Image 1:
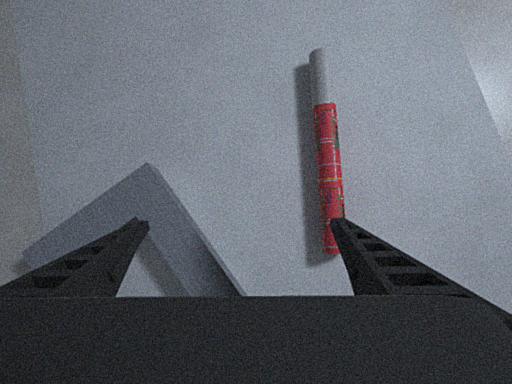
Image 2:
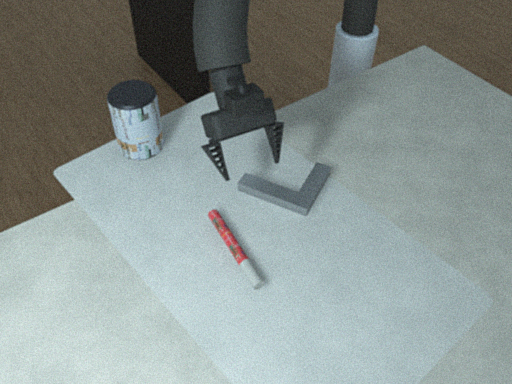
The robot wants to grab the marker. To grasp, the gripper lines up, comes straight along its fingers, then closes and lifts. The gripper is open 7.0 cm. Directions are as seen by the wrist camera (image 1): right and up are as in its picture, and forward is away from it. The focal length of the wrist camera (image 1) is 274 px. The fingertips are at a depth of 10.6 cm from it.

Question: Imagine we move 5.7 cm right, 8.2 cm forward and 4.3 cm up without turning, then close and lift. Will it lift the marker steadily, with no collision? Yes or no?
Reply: Yes

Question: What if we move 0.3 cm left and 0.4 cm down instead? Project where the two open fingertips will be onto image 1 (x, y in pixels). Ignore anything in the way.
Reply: (141, 234) and (322, 232)

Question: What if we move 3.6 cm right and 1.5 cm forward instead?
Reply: (244, 220) and (404, 218)

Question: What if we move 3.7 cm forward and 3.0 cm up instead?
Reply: (176, 158) and (310, 155)

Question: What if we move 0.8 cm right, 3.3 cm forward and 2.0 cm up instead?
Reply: (189, 177) and (327, 175)
